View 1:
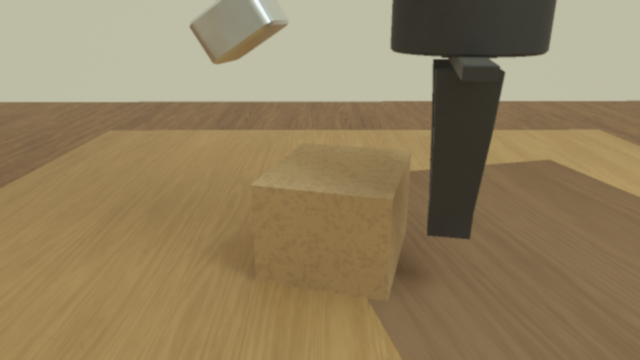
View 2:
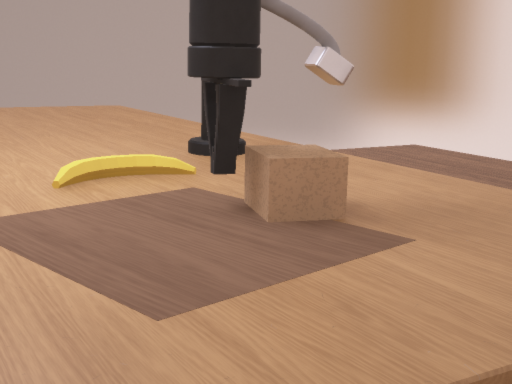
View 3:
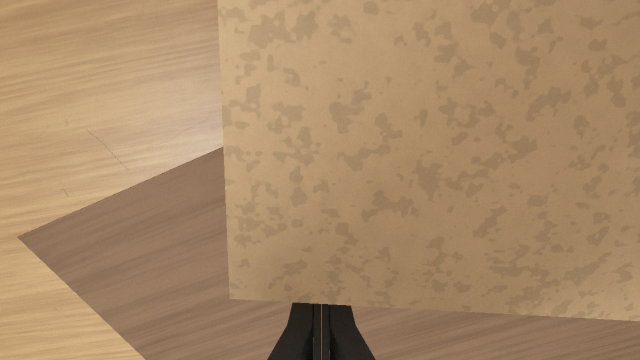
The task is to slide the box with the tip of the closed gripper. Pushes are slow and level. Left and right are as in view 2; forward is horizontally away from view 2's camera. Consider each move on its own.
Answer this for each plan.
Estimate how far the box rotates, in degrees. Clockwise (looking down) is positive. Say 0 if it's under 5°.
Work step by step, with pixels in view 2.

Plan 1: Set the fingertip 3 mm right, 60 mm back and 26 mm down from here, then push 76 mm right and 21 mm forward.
Center of mass: [293, 180]
Path: [222, 213] to [305, 209]
Looking along the push, its line passes 36 mm right of the center of mass.
Pushing on the right turns it counterclockwise.
Answer: -30

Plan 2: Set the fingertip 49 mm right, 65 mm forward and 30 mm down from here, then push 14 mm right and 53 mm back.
Center of mass: [293, 180]
Path: [270, 191] to [285, 201]
Looking along the push, its line passes 1 mm right of the center of mass.
That leaves almost no lever to turn it.
Answer: 0

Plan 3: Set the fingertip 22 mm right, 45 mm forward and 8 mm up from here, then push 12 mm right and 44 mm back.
Center of mass: [293, 180]
Path: [246, 158] to [257, 165]
Looking along the push, its line passes 32 mm right of the center of mass.
Pushing on the right turns it counterclockwise.
Answer: -22

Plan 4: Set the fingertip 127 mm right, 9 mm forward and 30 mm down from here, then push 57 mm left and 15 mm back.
Center of mass: [293, 180]
Path: [348, 203] to [293, 206]
Looking along the push, its line passes 1 mm left of the center of mass.
That leaves almost no lever to turn it.
Answer: 0

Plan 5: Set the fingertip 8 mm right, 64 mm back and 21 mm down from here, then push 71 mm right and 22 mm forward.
Center of mass: [293, 180]
Path: [228, 208] to [305, 205]
Looking along the push, its line passes 38 mm right of the center of mass.
Pushing on the right turns it counterclockwise.
Answer: -31

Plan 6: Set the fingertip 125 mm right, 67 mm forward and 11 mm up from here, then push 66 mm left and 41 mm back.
Center of mass: [293, 180]
Path: [341, 155] to [282, 159]
Looking along the push, its line passes 32 mm right of the center of mass.
Pushing on the right turns it counterclockwise.
Answer: -33

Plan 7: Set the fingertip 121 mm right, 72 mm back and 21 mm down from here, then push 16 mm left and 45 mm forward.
Center of mass: [293, 180]
Path: [354, 212] to [331, 201]
Looking along the push, its line passes 27 mm right of the center of mass.
Pushing on the right turns it counterclockwise.
Answer: -16
